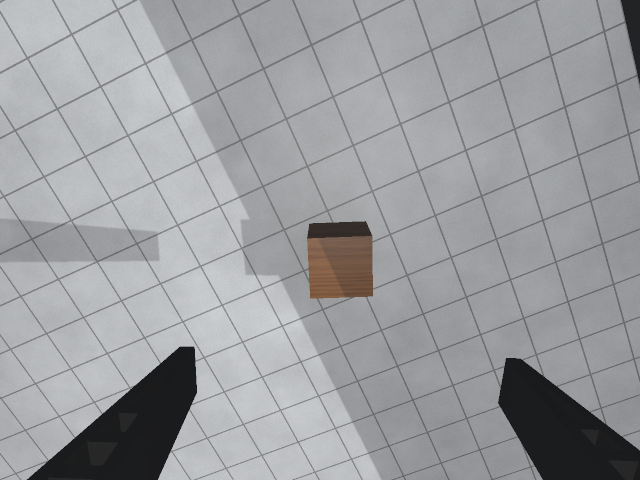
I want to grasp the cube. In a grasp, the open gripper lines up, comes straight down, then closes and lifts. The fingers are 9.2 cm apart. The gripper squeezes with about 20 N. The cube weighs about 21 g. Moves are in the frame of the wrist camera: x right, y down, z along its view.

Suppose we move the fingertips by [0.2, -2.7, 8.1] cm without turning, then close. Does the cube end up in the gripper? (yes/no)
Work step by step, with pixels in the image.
Open fingertips: [248, 263] and [432, 269]
Their height above the table: 3.6 cm
Way in: clear.
Between the pads: nothing. They close 0.4 cm short of it.
Answer: no

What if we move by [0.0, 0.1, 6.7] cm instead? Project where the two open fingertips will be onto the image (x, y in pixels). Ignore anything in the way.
[239, 326] and [437, 333]

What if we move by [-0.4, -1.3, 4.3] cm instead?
[218, 304] and [445, 312]
